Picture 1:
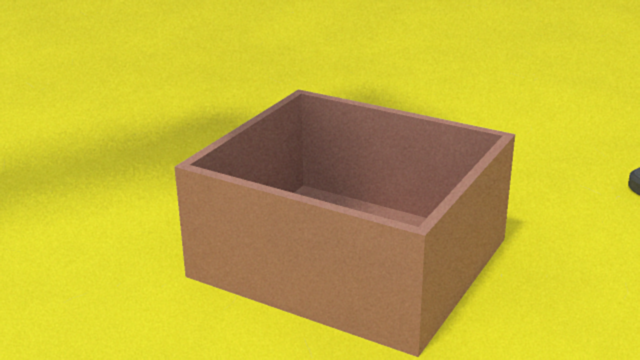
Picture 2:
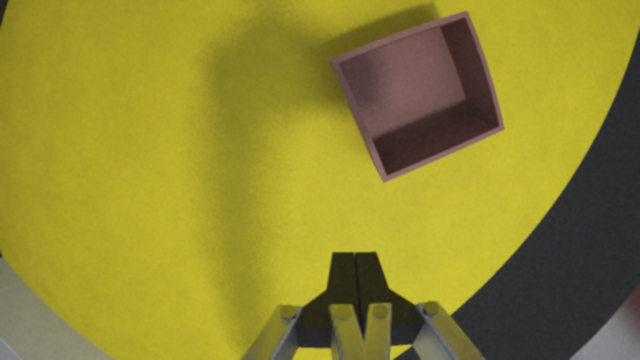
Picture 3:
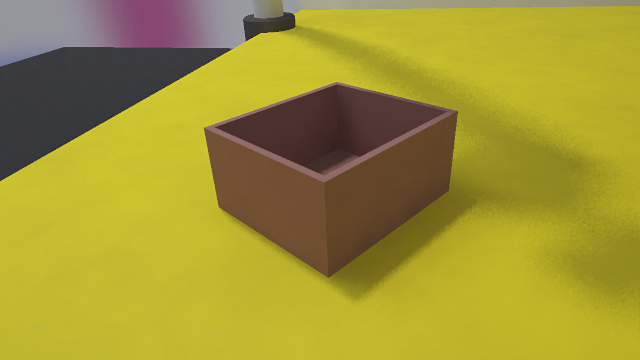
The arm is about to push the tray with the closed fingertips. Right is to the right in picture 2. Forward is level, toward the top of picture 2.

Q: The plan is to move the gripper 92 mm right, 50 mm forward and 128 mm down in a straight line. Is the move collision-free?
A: No.
